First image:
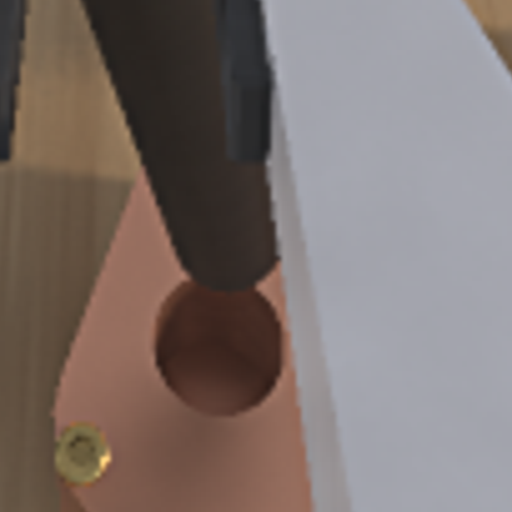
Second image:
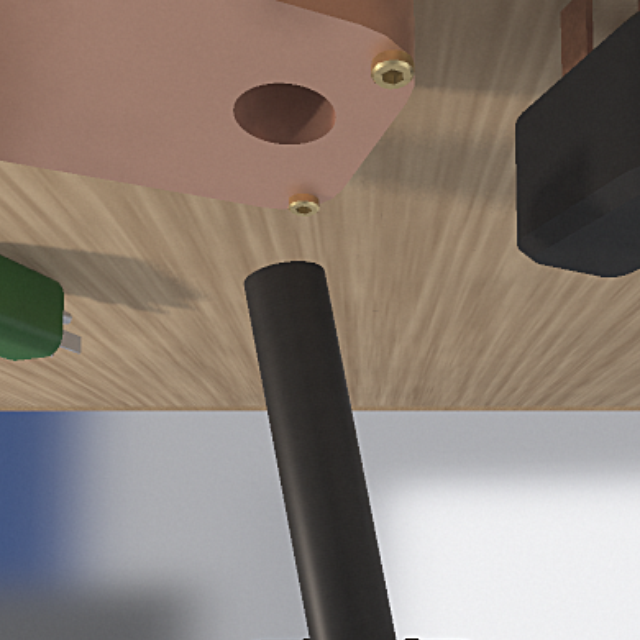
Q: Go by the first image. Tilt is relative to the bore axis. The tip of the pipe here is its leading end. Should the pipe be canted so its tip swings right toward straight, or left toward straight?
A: Left
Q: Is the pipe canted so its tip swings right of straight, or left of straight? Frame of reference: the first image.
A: Right
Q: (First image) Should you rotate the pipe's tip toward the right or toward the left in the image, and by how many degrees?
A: Toward the left, 11°
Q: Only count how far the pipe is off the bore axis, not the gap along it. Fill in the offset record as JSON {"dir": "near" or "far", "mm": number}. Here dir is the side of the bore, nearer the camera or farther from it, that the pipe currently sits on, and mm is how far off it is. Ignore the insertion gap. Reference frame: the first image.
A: {"dir": "far", "mm": 1.7}
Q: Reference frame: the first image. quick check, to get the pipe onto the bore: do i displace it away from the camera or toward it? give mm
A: toward the camera, 1.7 mm
